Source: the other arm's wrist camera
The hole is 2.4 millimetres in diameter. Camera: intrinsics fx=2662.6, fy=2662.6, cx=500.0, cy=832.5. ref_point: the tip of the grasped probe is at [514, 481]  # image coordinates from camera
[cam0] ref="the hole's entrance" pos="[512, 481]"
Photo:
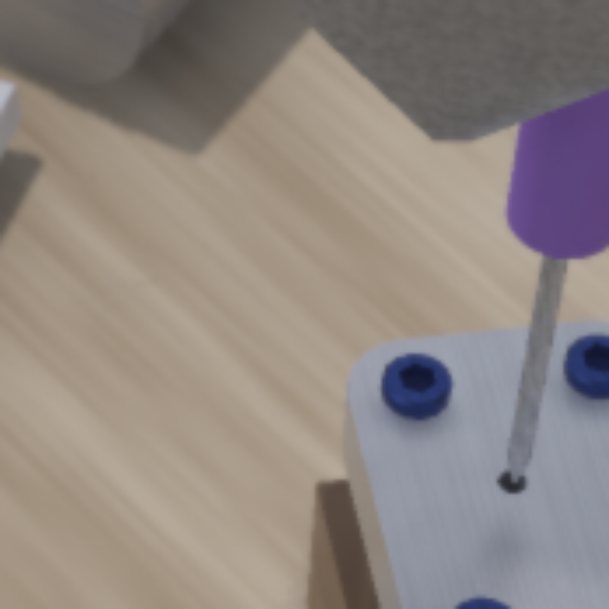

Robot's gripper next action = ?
Move the grasped probe 2.1 mm to the far side. Then slide it straight in.
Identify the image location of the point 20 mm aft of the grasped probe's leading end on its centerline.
[547, 299]
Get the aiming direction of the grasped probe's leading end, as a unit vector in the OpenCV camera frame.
[-0.11, 0.54, 0.84]
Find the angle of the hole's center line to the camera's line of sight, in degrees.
39
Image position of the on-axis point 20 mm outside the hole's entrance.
[543, 310]
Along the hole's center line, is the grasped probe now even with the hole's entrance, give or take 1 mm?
No
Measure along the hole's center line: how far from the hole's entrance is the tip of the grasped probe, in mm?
2.7 mm
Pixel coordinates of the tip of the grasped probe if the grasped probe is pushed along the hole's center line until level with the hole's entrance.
[510, 503]
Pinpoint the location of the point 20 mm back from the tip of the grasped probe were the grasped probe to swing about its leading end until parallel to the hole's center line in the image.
[546, 306]
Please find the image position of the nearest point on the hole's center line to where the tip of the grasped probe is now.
[516, 460]
